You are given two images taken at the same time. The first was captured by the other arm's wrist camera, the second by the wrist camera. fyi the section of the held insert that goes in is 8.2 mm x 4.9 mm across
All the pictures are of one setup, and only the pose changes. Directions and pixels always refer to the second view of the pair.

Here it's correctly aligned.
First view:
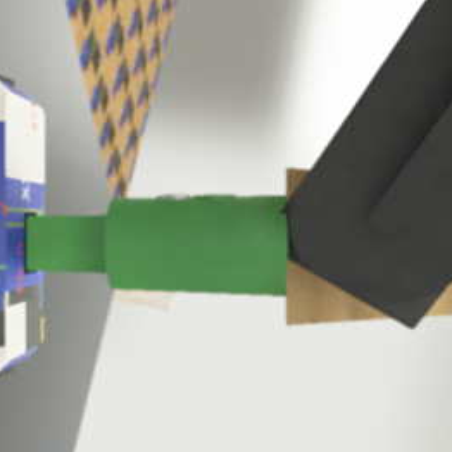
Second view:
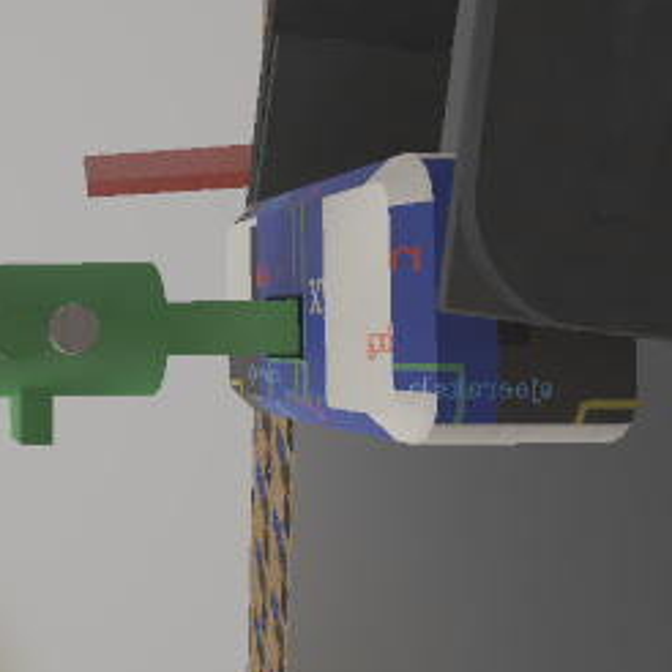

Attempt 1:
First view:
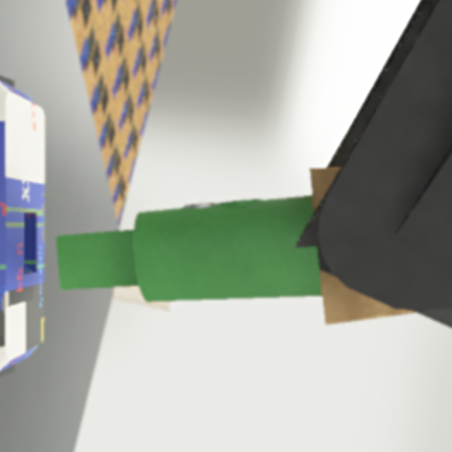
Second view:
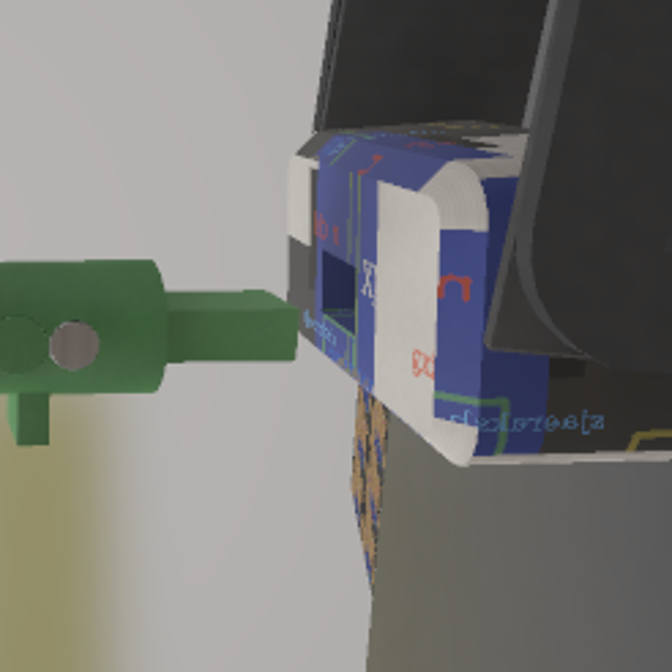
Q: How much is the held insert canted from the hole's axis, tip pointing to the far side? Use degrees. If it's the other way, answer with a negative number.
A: 5.8
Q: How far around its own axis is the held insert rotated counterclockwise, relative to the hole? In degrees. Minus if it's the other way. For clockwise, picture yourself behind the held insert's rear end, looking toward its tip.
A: -0.3
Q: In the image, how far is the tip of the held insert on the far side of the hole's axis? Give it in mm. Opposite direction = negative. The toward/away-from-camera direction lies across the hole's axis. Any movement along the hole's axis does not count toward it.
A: 3.8

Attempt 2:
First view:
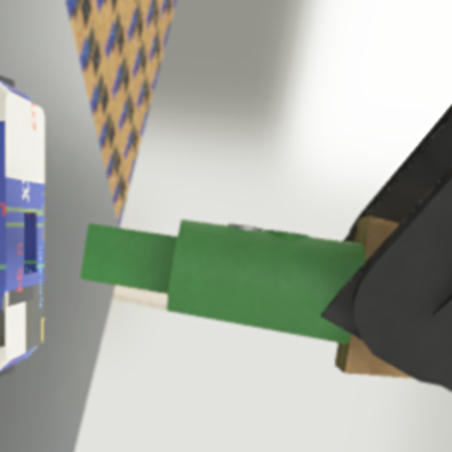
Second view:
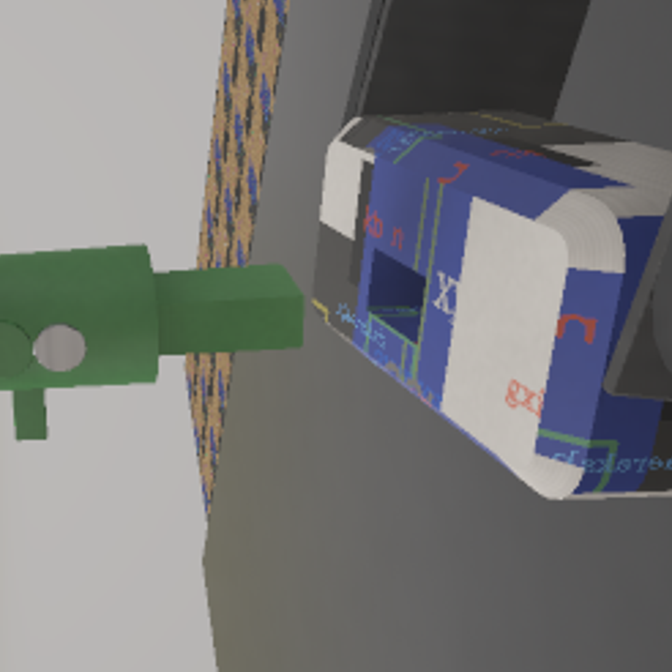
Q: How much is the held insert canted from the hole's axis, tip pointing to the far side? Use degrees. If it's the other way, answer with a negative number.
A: -9.6
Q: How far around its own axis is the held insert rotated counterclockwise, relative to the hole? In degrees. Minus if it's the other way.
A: -2.3
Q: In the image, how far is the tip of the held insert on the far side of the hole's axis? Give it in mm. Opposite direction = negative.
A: 1.4
